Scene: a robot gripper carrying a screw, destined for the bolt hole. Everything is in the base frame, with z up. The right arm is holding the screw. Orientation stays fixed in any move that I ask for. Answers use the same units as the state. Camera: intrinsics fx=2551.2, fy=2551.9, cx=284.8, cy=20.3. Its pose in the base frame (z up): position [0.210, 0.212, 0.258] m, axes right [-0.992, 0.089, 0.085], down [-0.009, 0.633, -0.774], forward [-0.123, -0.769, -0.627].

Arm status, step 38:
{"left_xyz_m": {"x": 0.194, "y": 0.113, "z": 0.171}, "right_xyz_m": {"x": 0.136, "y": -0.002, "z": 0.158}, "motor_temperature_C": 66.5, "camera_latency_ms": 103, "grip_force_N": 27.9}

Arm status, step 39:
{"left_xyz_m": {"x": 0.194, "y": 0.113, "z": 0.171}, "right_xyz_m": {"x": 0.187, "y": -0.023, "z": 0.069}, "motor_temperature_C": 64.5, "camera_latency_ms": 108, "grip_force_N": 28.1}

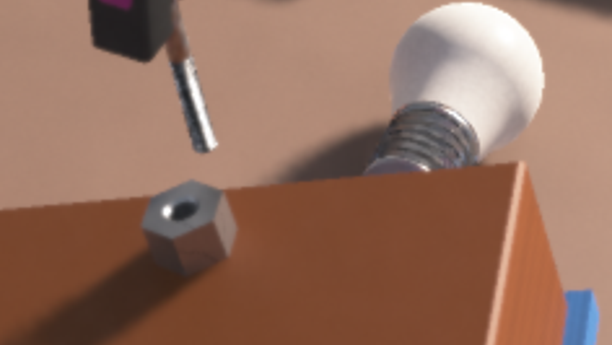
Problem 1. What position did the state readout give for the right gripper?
{"x": 0.187, "y": -0.023, "z": 0.069}

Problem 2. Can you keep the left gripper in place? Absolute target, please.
{"x": 0.194, "y": 0.113, "z": 0.171}

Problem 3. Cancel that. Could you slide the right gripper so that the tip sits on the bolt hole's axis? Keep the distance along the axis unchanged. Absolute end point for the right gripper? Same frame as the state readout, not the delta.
{"x": 0.191, "y": -0.014, "z": 0.068}
